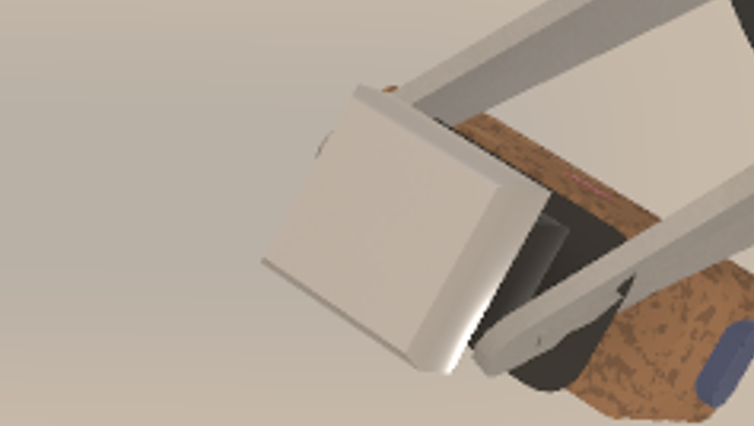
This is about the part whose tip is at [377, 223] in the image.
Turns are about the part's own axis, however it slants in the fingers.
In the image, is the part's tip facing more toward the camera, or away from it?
toward
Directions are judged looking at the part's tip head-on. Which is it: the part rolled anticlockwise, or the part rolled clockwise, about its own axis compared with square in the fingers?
anticlockwise
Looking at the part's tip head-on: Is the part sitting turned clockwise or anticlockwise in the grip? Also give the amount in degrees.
17.6 degrees anticlockwise
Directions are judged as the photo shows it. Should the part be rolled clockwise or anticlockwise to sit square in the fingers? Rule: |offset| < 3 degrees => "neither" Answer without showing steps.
clockwise
